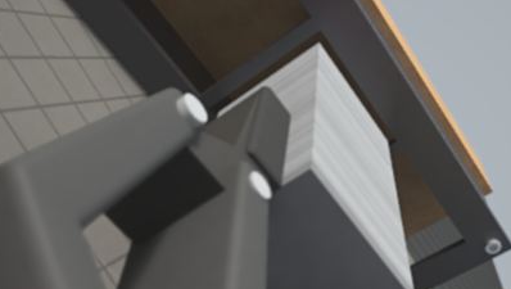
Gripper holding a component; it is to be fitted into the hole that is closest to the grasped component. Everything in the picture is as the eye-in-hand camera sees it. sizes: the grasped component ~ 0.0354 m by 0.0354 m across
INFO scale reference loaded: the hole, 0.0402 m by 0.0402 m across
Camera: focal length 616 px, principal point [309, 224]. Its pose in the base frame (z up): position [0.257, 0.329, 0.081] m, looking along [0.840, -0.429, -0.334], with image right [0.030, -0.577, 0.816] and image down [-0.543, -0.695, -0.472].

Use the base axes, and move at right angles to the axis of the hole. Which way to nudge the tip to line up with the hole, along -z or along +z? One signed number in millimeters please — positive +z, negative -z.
-0.3
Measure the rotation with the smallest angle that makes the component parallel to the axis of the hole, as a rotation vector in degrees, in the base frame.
[0, 0, 0]
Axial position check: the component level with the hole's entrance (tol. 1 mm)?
Yes
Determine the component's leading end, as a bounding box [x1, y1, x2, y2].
[224, 46, 382, 193]
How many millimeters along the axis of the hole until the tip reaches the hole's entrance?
0.2 mm
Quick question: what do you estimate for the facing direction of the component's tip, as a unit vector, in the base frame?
[1.00, 0.00, 0.00]
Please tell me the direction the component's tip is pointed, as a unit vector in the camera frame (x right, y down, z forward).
[0.03, -0.54, 0.84]
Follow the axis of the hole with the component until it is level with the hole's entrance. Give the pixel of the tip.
[304, 124]
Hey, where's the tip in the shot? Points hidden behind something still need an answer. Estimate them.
[304, 125]
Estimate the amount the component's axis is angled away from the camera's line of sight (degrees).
24
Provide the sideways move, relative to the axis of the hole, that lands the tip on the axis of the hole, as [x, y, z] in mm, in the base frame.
[0.0, 0.0, -0.3]
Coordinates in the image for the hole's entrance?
[303, 125]
